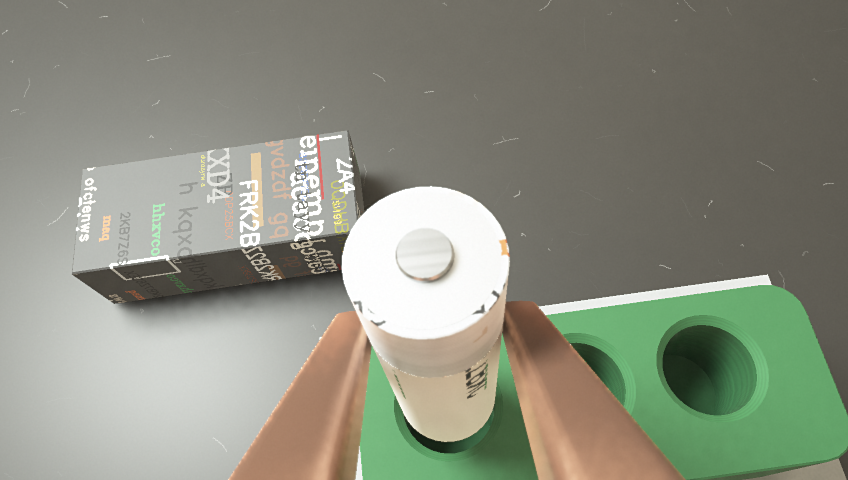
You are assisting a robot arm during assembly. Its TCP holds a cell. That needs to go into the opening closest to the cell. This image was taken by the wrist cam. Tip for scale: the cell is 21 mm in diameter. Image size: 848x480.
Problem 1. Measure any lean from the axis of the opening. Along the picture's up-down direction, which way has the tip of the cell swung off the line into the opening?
Downward

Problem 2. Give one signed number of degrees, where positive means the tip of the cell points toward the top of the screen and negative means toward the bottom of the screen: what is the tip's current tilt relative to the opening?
-2

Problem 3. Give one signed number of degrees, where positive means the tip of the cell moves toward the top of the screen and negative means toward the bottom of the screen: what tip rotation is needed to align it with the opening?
2
